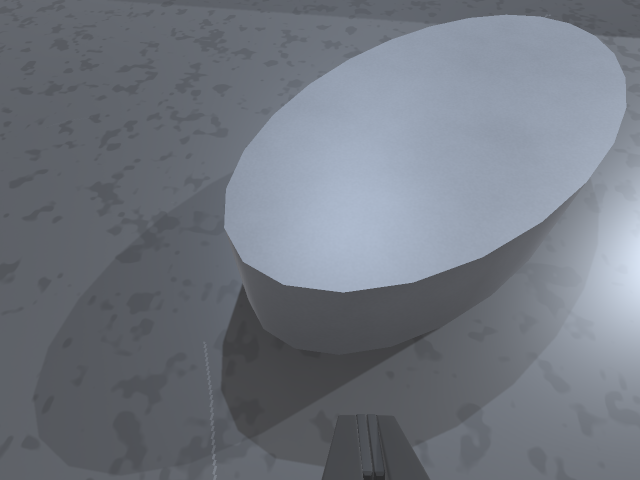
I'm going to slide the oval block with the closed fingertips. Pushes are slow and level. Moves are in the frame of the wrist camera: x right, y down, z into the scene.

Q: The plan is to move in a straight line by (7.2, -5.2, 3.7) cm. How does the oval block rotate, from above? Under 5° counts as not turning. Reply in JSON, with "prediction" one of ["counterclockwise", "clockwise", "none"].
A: {"prediction": "none"}
